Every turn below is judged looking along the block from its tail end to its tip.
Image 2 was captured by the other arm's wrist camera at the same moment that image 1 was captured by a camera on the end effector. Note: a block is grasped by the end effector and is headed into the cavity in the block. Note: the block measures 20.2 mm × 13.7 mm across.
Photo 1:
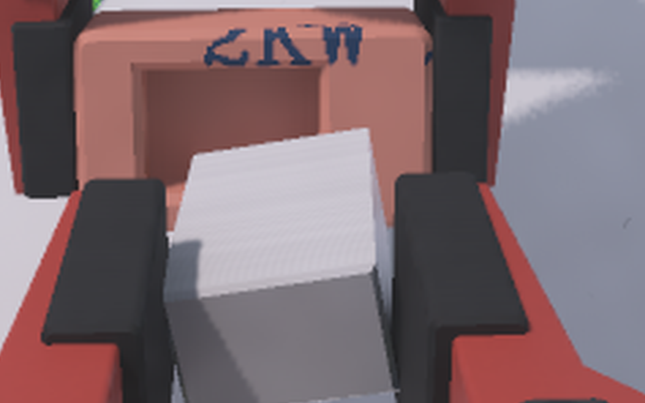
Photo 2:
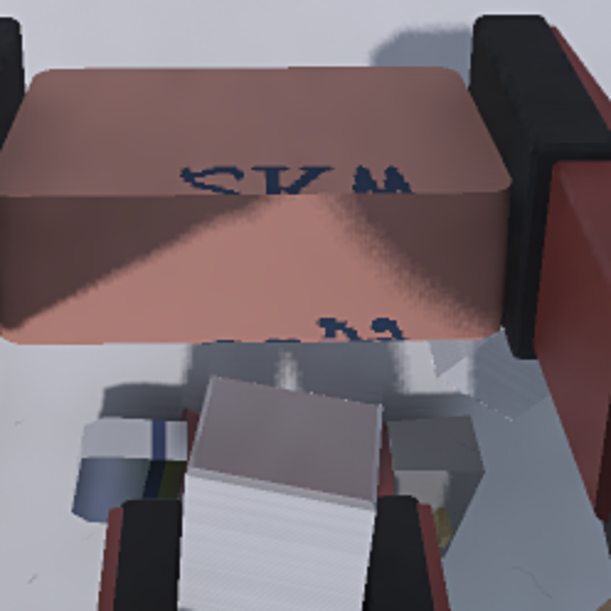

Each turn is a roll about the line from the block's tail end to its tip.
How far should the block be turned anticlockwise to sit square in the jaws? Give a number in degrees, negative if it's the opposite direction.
-10
